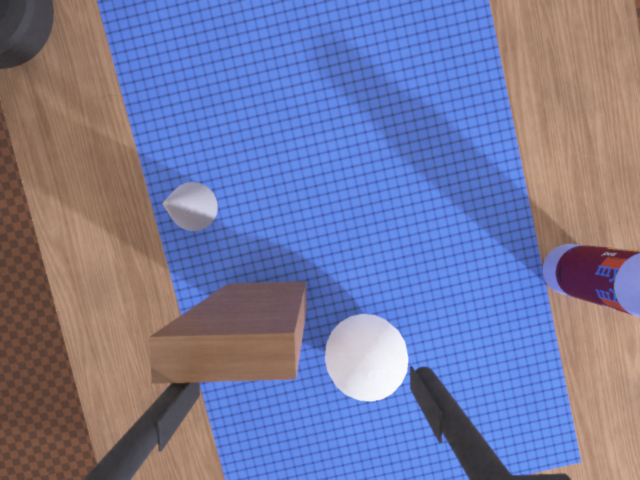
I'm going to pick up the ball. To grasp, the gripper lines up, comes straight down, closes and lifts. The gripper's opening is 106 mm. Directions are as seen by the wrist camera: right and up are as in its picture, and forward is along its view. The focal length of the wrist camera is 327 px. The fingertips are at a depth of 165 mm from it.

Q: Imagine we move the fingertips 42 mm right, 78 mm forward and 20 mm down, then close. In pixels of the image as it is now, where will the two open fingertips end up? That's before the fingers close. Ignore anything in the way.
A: [294, 364] and [437, 360]

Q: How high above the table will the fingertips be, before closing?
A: 34 mm

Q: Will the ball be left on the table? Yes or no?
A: No
